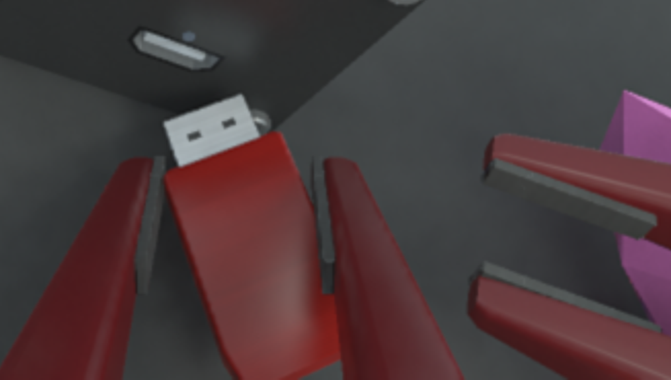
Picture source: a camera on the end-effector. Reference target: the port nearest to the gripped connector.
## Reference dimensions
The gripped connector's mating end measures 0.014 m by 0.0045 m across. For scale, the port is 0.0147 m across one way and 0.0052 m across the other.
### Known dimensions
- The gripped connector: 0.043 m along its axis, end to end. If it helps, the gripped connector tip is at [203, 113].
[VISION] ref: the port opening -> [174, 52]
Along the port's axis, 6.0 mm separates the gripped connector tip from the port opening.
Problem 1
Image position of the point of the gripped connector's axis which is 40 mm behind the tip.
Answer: [296, 352]

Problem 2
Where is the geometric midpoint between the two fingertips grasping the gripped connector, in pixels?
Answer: [238, 169]

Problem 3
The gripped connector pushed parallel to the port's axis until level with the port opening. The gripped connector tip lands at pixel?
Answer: [205, 83]

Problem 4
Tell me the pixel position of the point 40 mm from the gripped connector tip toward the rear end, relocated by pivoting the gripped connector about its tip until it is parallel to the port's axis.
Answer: [187, 365]

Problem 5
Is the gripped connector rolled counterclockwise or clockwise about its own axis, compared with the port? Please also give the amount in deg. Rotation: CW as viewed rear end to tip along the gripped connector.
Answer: counterclockwise, 31°

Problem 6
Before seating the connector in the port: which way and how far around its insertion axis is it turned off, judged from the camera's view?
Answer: counterclockwise 31°

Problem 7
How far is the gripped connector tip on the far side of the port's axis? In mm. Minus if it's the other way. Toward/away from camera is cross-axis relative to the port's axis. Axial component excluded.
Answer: 8.7

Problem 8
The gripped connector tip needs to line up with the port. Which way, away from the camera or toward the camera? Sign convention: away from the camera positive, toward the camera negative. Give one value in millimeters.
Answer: -8.7

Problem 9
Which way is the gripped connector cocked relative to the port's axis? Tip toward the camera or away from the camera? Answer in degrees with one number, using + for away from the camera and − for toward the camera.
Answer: -5

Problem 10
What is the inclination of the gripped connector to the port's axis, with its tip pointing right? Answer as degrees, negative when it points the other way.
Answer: -23

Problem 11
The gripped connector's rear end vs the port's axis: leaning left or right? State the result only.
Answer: right
